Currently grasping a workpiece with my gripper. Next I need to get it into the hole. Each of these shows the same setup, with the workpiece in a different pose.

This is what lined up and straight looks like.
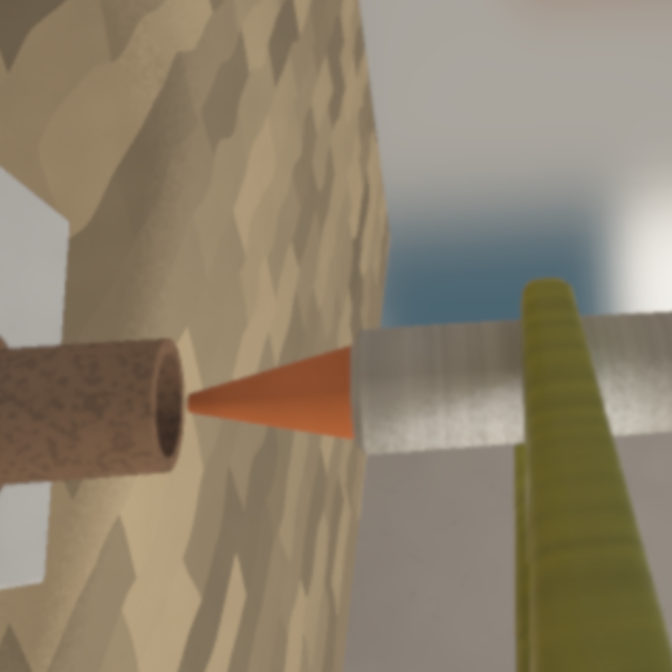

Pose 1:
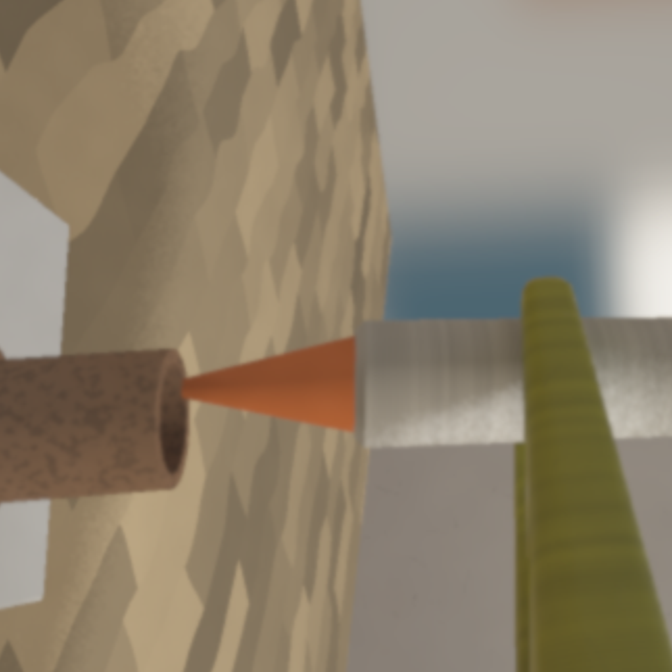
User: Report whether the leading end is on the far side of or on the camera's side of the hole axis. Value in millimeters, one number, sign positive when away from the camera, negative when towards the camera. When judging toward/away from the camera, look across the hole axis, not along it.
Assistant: +1.3
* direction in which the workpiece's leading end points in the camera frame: [-0.98, -0.01, -0.20]

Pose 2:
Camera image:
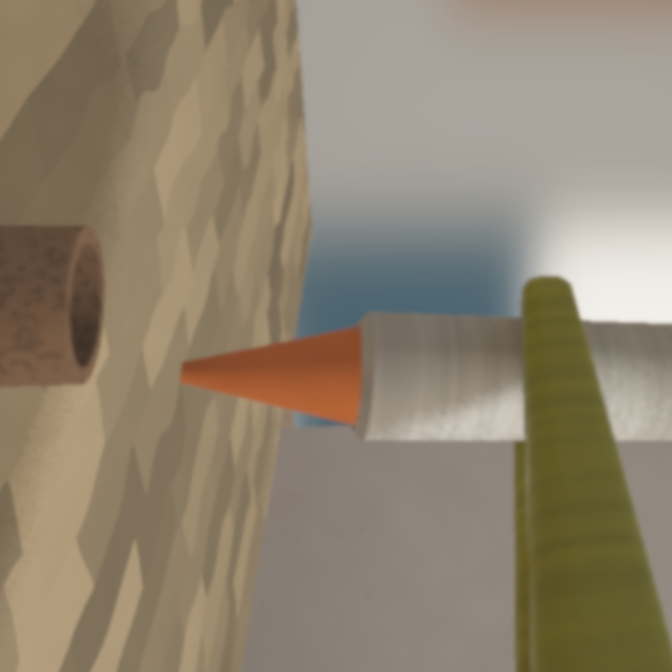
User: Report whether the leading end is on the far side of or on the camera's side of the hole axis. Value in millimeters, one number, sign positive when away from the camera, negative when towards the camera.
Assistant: +11.5
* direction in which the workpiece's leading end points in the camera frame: [-0.96, -0.07, -0.28]

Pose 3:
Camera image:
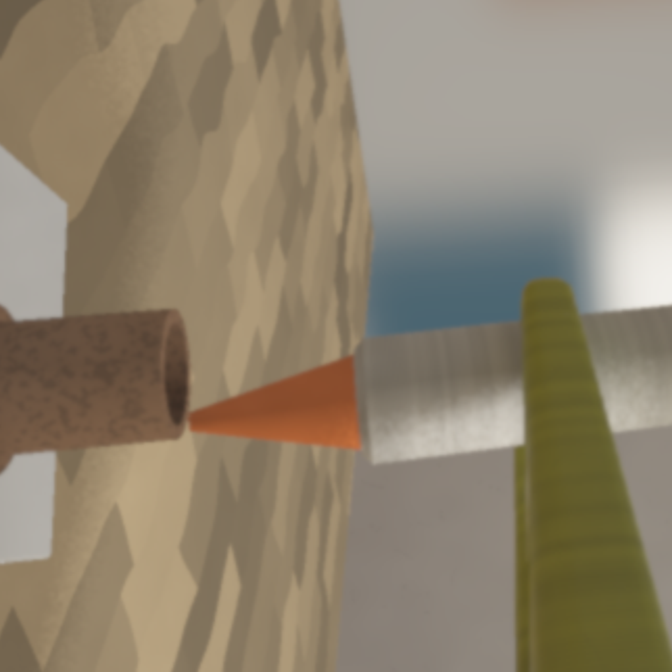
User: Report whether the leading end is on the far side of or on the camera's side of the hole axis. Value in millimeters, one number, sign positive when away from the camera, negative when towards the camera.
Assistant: -2.7
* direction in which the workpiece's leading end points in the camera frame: [-0.98, 0.09, -0.17]

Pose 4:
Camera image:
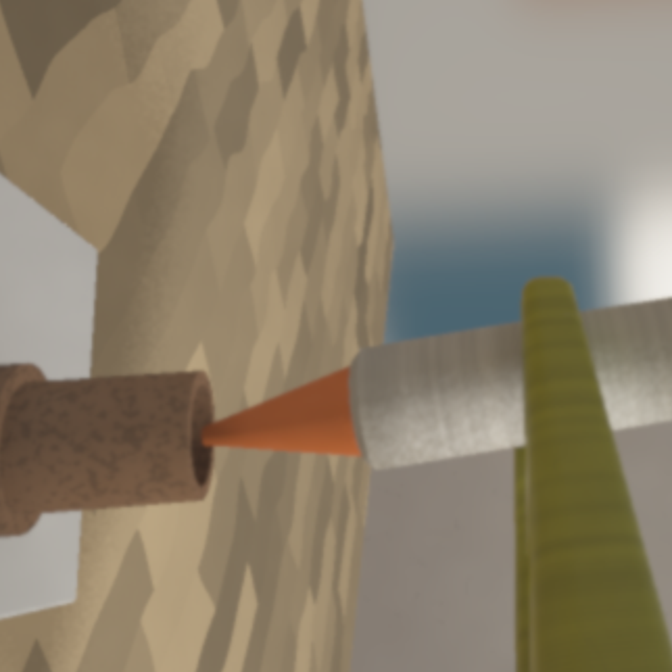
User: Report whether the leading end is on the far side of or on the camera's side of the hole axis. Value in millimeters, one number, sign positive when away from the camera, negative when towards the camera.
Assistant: -0.2
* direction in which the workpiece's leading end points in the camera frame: [-0.99, 0.16, -0.03]

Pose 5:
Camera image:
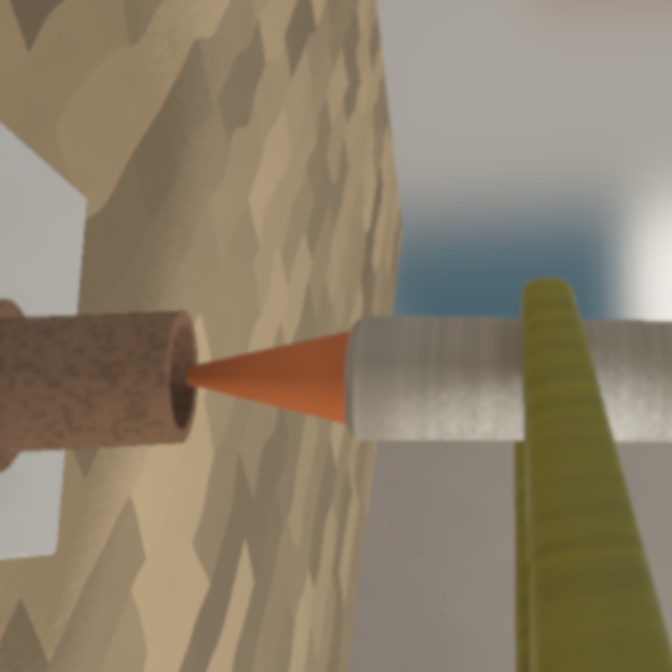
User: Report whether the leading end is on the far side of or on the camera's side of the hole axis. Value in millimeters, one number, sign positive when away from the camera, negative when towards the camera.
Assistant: +1.5
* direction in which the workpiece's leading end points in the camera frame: [-1.00, -0.02, -0.07]
